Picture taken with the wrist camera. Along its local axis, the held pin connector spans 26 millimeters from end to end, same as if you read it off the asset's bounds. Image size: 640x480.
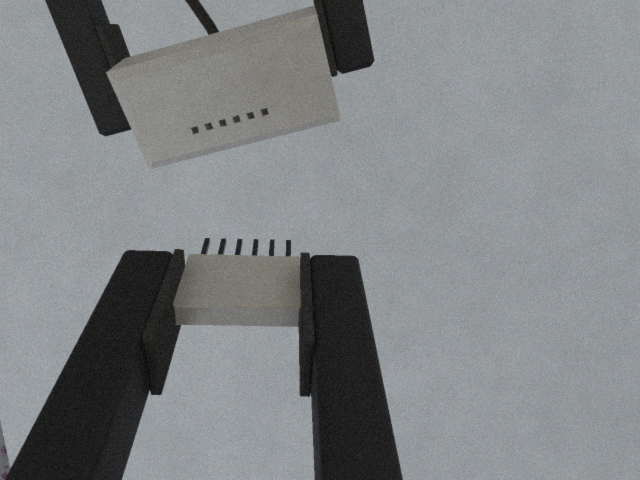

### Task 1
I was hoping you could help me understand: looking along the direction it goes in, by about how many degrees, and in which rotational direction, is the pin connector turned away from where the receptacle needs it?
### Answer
17° clockwise
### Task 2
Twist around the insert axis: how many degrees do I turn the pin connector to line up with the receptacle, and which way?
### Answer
17°, counterclockwise
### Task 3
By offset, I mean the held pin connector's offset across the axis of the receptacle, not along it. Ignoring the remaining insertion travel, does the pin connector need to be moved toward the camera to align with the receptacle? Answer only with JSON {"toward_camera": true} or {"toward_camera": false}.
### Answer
{"toward_camera": true}
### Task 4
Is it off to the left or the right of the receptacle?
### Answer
right
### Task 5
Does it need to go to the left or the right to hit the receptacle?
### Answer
left
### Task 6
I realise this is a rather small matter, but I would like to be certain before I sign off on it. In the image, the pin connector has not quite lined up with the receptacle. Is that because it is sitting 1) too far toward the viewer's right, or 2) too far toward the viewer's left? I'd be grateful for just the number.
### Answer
1
